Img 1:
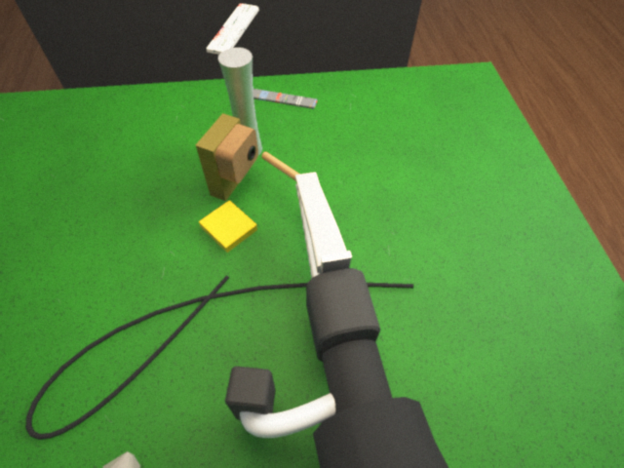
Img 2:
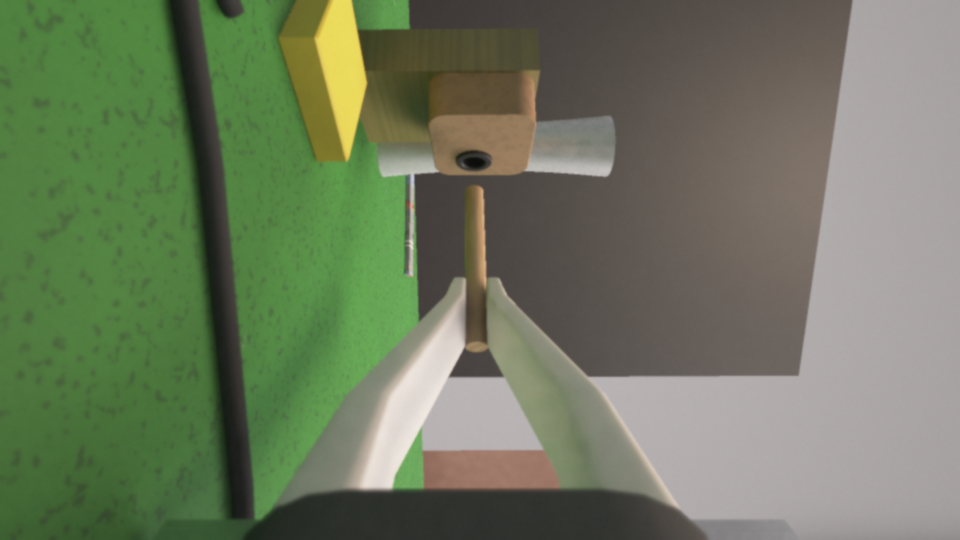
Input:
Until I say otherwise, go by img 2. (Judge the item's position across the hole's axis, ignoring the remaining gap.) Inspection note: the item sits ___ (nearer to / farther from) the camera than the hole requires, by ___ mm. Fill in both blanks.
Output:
Farther from, 2.7 mm
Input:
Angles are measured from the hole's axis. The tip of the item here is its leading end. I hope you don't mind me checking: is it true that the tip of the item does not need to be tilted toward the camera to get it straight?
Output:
No
